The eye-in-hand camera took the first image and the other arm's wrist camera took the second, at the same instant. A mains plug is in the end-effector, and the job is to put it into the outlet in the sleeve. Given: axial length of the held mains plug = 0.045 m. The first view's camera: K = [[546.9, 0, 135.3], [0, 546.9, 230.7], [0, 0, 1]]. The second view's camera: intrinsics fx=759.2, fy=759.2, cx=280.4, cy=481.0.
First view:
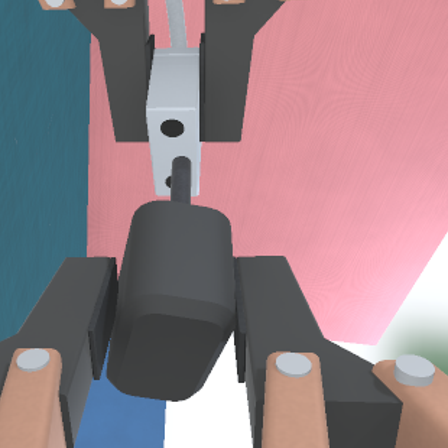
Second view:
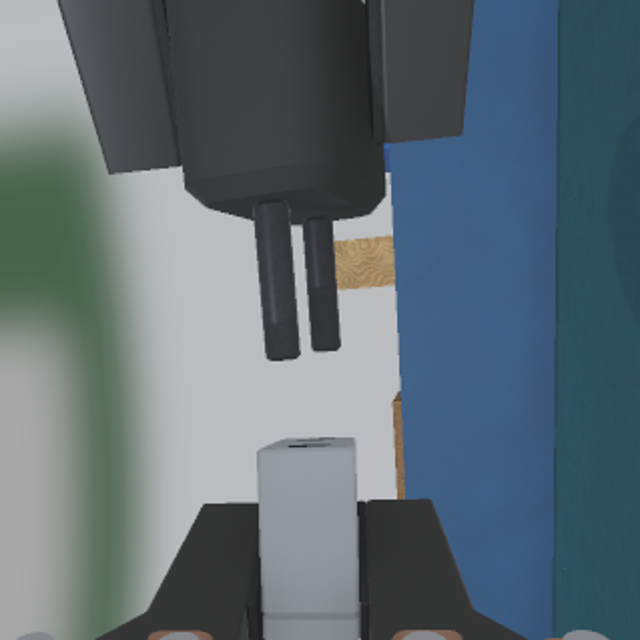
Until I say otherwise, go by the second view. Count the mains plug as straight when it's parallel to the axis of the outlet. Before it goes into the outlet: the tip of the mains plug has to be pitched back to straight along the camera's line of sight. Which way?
Toward the lens

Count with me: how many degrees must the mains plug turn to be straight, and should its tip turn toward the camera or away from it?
6 degrees, toward the camera.

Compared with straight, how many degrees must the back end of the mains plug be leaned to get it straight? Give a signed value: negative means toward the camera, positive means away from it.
+6°

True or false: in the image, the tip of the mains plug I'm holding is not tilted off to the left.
True

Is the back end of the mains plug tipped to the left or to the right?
left

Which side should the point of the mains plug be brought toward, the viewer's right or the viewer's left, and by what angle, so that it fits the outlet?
The viewer's left, 3°
